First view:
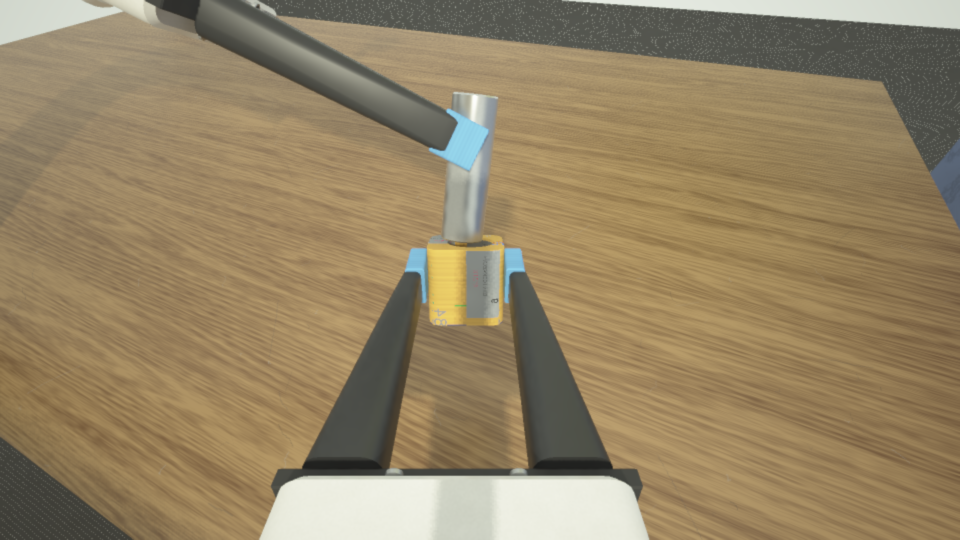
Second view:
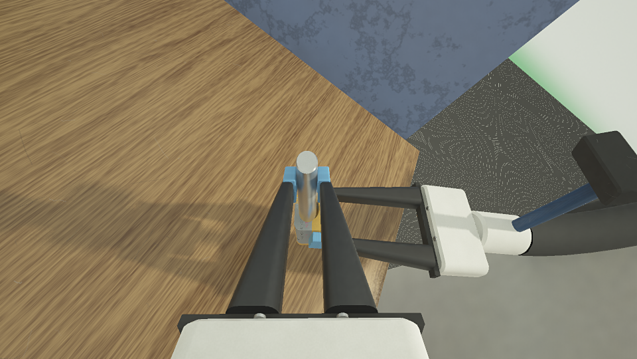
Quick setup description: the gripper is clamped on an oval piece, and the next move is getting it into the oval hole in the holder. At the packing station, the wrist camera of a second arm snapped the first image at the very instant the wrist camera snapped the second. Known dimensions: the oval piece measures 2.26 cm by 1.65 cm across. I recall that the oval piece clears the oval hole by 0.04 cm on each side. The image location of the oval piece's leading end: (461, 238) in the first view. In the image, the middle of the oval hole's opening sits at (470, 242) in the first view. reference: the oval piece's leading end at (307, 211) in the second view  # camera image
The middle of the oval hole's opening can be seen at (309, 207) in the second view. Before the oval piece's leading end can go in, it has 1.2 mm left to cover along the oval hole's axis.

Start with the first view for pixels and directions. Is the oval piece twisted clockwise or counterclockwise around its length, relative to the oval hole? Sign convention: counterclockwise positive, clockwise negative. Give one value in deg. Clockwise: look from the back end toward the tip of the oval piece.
0.6
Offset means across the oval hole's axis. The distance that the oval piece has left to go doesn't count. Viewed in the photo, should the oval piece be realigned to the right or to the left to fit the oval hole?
Right
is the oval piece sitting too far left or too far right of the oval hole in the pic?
too far left
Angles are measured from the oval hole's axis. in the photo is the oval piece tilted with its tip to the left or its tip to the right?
left
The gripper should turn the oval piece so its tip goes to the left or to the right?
So the tip goes to the right.
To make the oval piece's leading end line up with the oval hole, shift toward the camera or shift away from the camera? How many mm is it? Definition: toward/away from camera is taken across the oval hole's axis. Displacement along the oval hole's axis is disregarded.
toward, 2.1 mm
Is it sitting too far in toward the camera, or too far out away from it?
Too far out away from it
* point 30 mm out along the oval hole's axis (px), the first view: (470, 185)
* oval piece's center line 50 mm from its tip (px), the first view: (470, 143)
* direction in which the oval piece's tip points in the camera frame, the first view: [-0.11, 0.94, 0.33]
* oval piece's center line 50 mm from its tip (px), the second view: (307, 179)
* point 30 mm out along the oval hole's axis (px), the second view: (309, 192)
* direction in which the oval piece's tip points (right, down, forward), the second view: [-0.01, 0.62, 0.78]
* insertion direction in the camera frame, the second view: [0.00, 0.54, 0.84]
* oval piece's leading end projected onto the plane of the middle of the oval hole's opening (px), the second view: (307, 212)
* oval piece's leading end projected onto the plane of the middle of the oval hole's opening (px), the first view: (461, 241)
